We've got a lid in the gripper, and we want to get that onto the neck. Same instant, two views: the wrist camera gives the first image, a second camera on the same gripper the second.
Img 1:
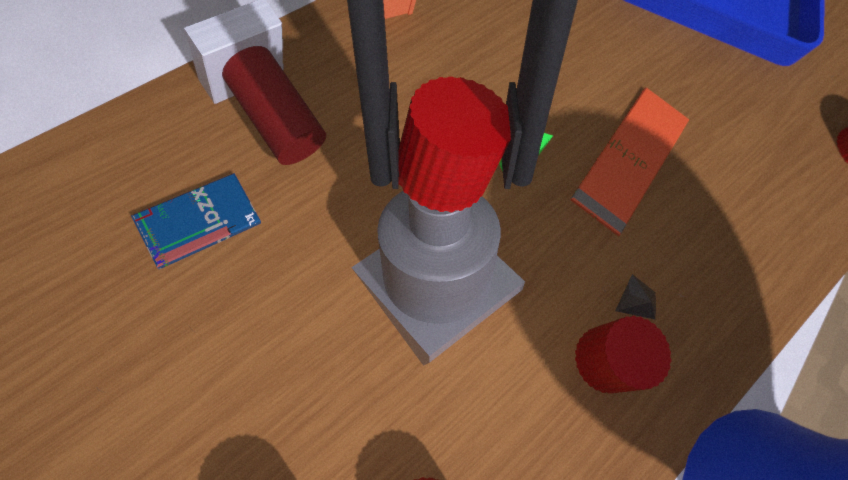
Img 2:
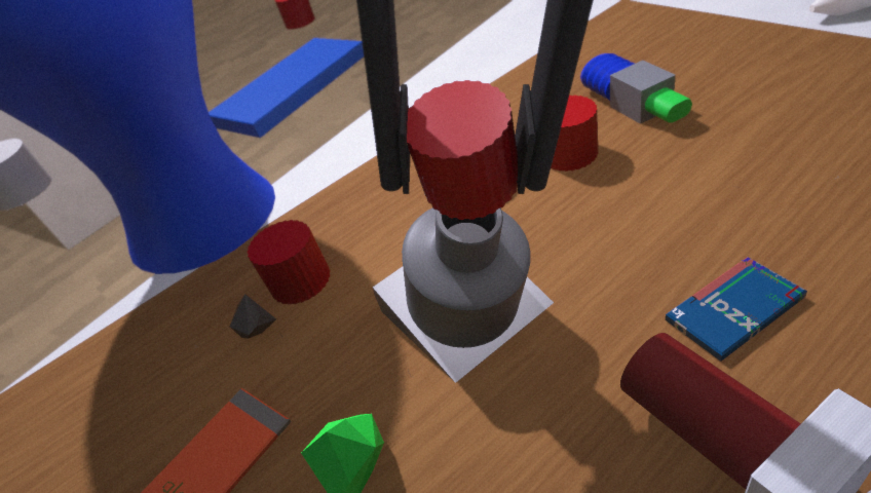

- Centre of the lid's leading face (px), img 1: (441, 173)
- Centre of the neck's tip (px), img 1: (440, 189)
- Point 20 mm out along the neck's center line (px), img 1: (442, 140)
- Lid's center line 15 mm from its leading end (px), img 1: (454, 135)
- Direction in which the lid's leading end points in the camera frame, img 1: [-0.21, 0.50, 0.84]
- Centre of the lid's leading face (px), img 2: (471, 180)
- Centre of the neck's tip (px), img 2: (469, 215)
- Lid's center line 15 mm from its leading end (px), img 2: (461, 140)
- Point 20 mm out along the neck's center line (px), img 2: (473, 168)
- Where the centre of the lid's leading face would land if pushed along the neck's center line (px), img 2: (469, 205)
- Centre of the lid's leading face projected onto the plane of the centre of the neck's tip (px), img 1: (440, 198)

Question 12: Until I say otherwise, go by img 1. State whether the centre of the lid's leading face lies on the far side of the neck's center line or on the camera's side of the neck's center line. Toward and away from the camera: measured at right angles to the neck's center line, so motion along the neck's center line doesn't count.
Camera's side

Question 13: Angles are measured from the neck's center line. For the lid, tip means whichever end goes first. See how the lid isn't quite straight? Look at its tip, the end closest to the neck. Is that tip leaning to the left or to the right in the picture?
Left

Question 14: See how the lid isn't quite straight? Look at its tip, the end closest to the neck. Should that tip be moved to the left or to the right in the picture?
Right

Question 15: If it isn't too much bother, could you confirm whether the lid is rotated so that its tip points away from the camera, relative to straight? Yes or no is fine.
Yes

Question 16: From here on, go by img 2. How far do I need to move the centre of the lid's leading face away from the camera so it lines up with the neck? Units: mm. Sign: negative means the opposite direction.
-3.4

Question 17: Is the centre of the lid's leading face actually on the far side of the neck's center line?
Yes
